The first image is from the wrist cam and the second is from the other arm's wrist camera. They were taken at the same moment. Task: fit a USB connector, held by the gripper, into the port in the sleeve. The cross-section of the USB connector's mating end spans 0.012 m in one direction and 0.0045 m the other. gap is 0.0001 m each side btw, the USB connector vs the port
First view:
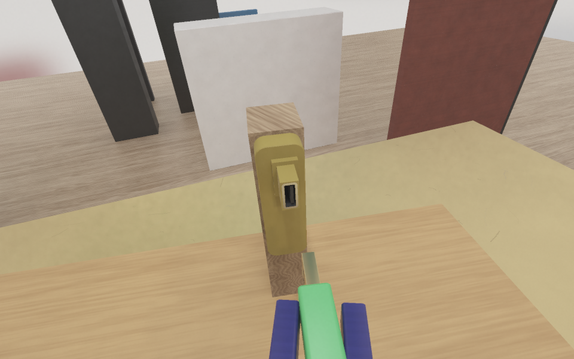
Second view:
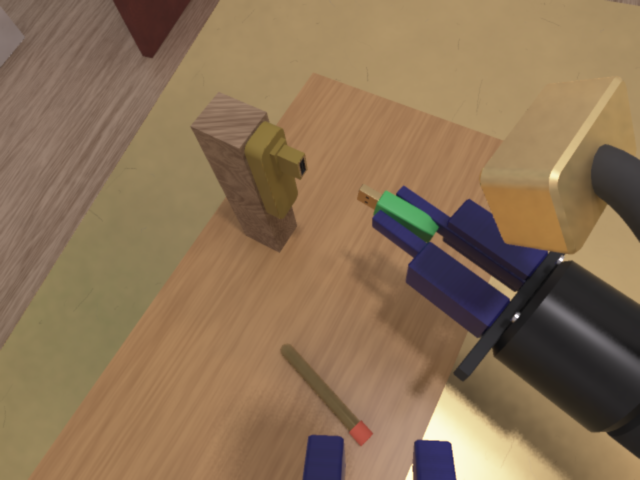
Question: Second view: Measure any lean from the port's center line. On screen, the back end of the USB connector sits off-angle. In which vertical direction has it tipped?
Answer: Down
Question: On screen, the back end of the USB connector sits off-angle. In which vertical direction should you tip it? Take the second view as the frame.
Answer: Up
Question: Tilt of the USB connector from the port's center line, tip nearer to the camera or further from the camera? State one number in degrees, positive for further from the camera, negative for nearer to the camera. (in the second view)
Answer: -5
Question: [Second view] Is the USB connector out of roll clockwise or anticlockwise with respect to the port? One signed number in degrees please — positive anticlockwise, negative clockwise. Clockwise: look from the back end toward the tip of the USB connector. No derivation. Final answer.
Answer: 0
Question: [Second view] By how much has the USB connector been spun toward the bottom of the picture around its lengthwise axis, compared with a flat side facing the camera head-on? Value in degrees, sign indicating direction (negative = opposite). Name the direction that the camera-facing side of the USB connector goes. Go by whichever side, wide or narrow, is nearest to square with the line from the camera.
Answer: -27
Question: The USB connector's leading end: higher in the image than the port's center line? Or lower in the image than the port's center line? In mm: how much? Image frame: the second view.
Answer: higher, 0.5 mm
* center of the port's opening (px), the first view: (290, 196)
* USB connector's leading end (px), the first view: (307, 261)
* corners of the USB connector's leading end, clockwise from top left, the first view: (301, 252), (314, 250), (314, 269), (301, 271)
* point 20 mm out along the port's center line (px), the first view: (297, 228)
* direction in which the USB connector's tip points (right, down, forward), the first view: [-0.10, -0.68, 0.72]
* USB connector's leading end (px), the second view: (359, 191)
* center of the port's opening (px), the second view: (302, 166)
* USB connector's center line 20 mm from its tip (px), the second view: (392, 210)
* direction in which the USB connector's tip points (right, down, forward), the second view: [-0.84, -0.51, 0.16]
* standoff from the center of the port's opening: 35.3 mm
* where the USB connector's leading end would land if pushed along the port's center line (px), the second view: (303, 166)
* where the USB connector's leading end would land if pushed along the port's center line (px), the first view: (292, 197)
